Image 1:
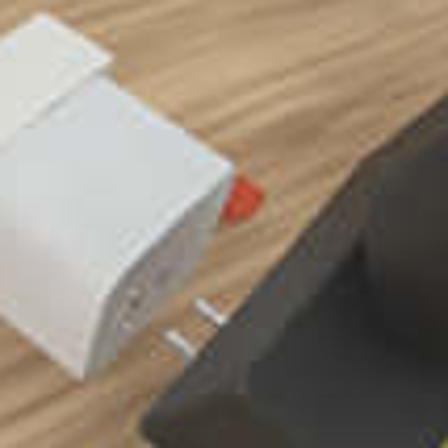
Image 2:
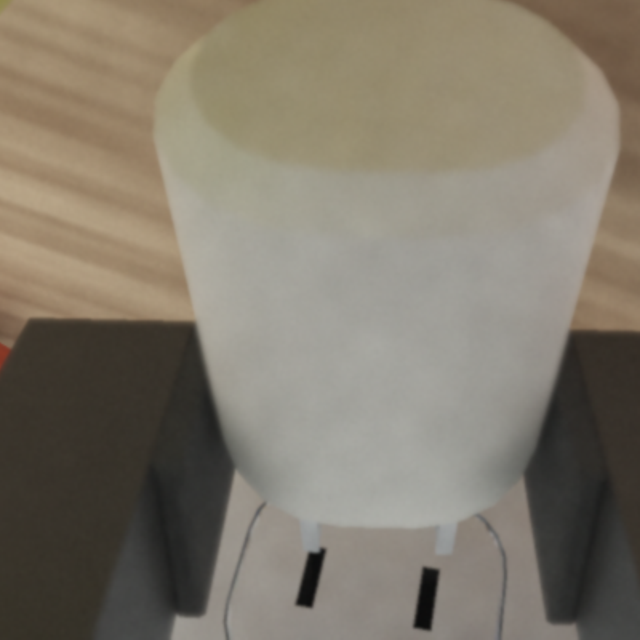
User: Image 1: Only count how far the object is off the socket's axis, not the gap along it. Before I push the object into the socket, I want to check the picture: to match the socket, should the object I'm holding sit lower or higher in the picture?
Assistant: higher

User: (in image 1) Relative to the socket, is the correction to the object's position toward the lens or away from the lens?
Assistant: Toward the lens

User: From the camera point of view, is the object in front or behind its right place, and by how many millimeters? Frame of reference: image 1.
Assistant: Behind, 1.0 mm
